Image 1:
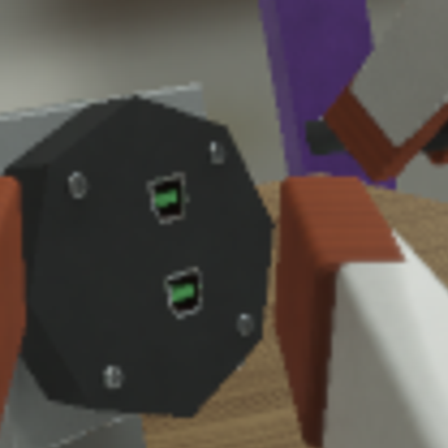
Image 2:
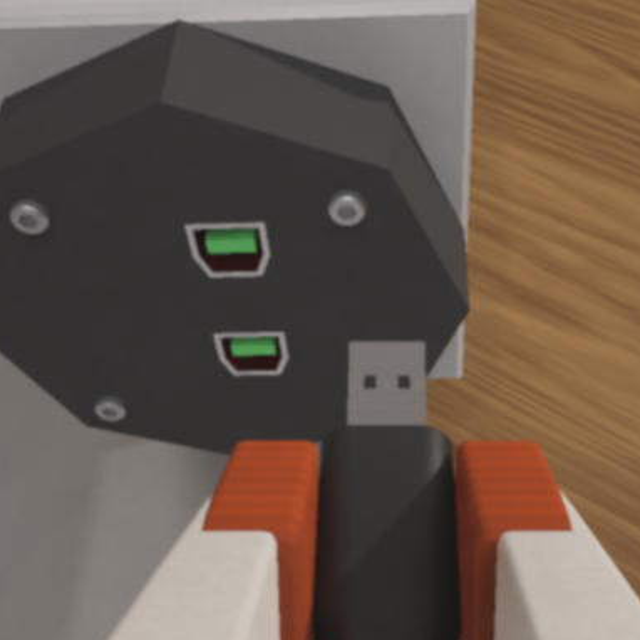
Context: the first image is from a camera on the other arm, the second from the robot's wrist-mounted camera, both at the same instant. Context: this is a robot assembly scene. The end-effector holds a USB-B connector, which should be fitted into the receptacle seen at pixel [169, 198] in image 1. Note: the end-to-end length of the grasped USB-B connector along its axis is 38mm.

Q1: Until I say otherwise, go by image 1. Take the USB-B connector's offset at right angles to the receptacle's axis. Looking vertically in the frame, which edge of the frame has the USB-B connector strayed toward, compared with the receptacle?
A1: The top edge
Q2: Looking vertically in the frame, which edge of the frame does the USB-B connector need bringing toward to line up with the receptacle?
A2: The bottom edge
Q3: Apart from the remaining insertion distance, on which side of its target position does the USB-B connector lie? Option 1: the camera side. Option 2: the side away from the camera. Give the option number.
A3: 2
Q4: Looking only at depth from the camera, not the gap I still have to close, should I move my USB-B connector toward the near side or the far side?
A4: Toward the near side.
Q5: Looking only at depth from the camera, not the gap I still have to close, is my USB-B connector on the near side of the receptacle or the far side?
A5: It's on the far side.
